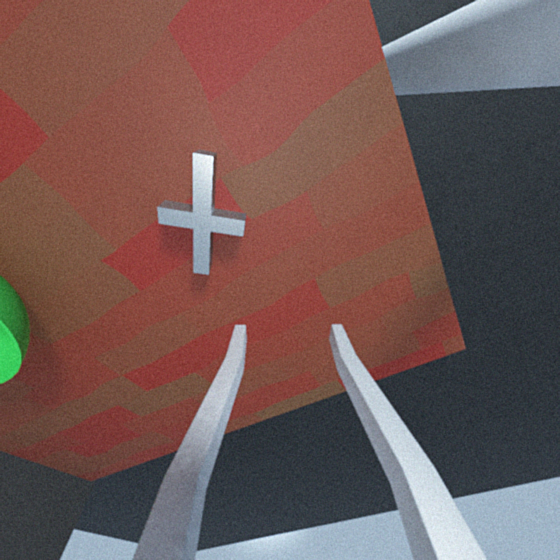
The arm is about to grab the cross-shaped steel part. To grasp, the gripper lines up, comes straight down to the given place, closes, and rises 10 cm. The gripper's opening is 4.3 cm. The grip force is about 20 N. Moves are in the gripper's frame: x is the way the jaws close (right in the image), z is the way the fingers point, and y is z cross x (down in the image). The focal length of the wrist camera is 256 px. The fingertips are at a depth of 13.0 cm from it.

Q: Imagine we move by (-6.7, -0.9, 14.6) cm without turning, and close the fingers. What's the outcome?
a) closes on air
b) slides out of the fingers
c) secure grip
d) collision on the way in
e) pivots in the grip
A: d

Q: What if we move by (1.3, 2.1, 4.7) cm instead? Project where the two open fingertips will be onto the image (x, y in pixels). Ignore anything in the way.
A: (271, 304) and (331, 303)

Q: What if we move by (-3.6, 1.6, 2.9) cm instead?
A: (192, 316) and (261, 316)
